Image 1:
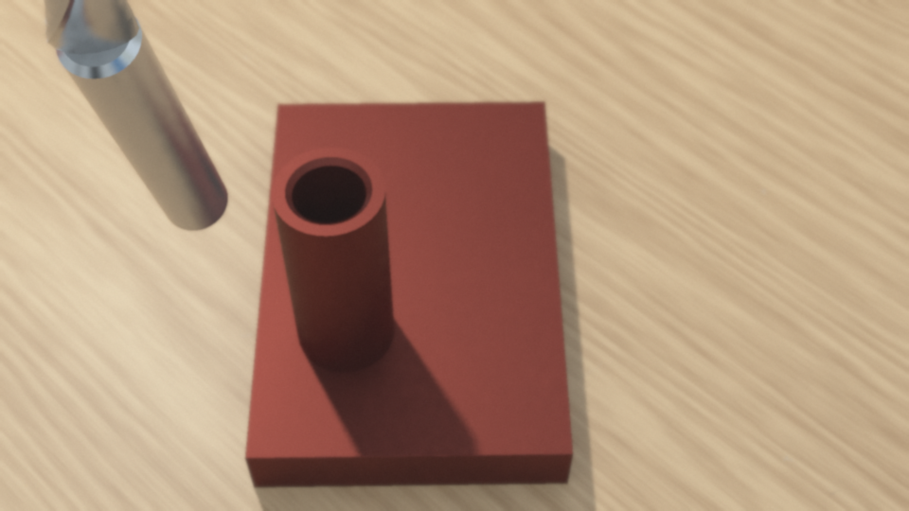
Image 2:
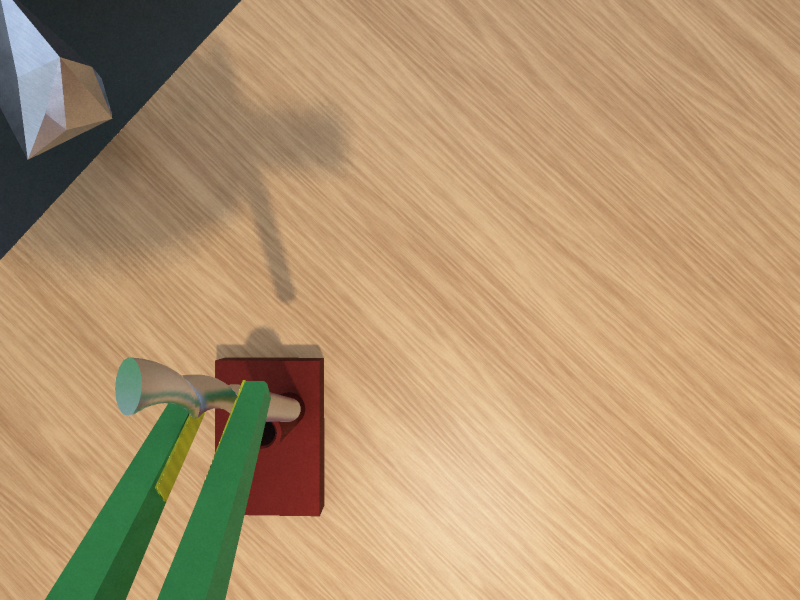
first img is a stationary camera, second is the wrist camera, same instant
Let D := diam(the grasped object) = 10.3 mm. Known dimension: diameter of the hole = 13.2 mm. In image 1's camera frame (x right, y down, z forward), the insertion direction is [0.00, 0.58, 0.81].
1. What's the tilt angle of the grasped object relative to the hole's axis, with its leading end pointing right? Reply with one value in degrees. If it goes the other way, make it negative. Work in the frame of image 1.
6
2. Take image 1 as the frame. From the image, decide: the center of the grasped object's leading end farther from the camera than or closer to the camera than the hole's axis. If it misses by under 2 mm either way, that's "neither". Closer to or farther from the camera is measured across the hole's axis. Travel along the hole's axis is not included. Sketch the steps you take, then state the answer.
Image 1: leading end at (197, 202), hole at (328, 190)
Image 2: leading end at (289, 409), hole at (261, 432)
Let g be the gap along the axis, d the offset away from image 1's camera, and s the offset to the right in image 1
s ≈ -21.6 mm
In image 1 it looks 0.5 mm out along the axis: 0.63 g + 0.78 d + 0.06 s = 0.5
In image 2 it looks 0.6 mm across the axis (down is positive): 0.88 d - 0.47 s = 0.6
Solving: g = 16.3 mm, d = -10.9 mm
Answer: Closer
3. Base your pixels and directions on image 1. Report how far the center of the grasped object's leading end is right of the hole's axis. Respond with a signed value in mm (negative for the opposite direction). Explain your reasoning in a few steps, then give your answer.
Leading end at (197, 202), hole at (328, 190)
Gap along the axis ≈ 16.4 mm
Pushed straight in, it lands at (213, 263)
Its miss has a component of 126.9 px left
Scale that way ≈ 5.88 px/mm
Offset = 126.9 / 5.88 = 21.6 mm
Answer: -21.6
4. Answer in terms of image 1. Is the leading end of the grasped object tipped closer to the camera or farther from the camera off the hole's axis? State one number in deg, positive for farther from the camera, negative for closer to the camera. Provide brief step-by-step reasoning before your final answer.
If it were straight, the grasped object would be seen about 40° from end-on
It's seen about 25° from end-on
Its back end leans 40 - 25 = 15° closer to the camera, so its leading end points farther from the camera
Answer: 15
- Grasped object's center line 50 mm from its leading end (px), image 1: (102, 46)
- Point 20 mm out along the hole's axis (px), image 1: (319, 113)
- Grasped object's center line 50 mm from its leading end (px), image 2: (252, 404)
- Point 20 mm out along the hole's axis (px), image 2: (244, 447)
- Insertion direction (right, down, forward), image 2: [0.04, 0.01, 1.00]
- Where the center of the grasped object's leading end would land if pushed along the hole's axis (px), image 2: (299, 401)
